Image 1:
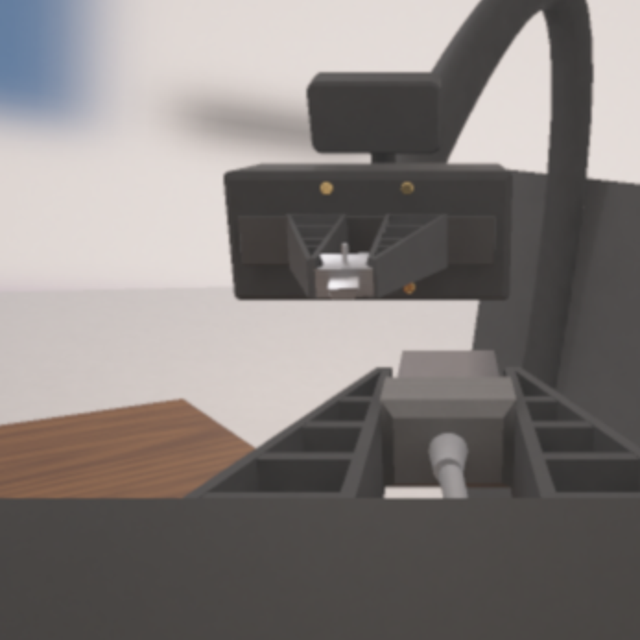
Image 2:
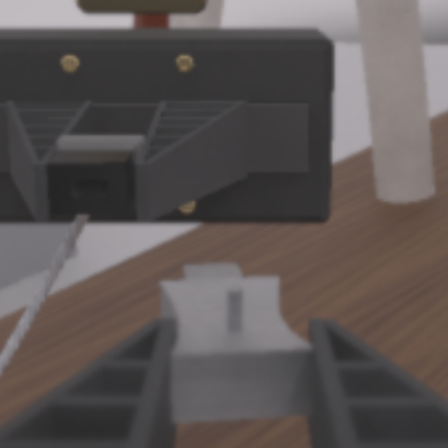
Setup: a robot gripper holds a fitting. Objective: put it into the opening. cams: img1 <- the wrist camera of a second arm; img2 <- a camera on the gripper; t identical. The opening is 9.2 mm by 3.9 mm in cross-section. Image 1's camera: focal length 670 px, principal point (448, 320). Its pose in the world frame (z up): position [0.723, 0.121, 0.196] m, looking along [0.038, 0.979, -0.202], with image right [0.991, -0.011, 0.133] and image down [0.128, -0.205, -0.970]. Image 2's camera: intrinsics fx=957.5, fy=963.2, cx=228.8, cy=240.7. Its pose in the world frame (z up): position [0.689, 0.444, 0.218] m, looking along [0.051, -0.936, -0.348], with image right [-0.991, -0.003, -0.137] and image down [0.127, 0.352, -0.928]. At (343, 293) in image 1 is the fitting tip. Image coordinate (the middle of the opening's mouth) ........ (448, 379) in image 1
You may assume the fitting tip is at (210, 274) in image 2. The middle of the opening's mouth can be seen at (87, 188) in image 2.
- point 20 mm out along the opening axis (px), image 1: (448, 345)
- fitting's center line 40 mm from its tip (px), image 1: (346, 267)
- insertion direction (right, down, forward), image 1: [0.00, 0.28, -0.96]
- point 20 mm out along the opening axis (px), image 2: (72, 211)
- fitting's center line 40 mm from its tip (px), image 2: (242, 385)
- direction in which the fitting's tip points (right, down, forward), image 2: [-0.11, -0.29, 0.95]
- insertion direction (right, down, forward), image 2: [0.01, -0.28, 0.96]
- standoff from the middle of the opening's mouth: 63 mm
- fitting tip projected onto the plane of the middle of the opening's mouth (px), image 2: (219, 185)
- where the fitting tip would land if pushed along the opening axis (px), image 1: (292, 376)
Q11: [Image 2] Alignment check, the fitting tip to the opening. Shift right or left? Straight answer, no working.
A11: left
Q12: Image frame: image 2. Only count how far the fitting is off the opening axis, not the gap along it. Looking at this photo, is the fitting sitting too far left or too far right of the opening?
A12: It's sitting too far right.
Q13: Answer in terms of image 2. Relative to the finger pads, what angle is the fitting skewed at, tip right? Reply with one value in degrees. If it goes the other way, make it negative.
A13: -7
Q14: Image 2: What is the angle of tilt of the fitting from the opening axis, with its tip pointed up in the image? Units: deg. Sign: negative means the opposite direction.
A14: 1
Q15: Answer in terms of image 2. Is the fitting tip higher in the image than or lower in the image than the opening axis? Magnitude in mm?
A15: higher, 1 mm
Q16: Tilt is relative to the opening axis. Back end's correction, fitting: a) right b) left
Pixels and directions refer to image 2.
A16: b
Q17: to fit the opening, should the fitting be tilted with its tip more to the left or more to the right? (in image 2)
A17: right
